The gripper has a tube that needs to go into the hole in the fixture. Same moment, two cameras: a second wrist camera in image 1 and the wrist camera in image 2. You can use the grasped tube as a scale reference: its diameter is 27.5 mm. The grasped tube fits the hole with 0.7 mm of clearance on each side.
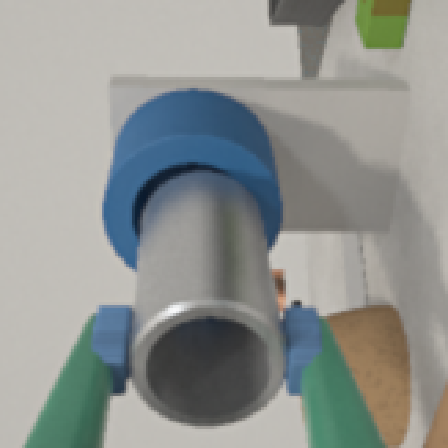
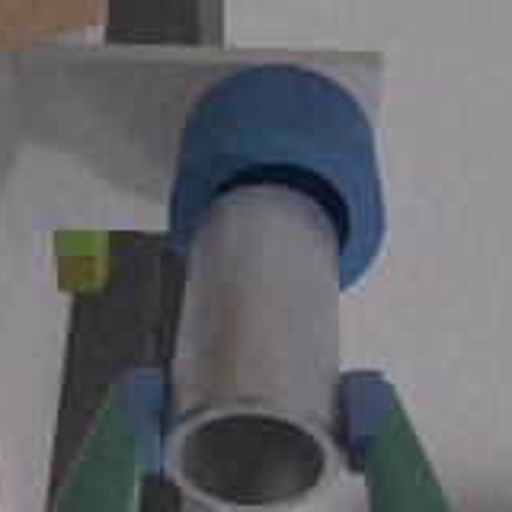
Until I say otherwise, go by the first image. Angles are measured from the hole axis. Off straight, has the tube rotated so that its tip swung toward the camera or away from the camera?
Away from the camera
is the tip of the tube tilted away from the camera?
yes
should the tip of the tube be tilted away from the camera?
no
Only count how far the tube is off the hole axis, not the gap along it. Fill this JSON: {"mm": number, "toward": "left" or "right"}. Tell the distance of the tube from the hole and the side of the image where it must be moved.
{"mm": 2.1, "toward": "left"}
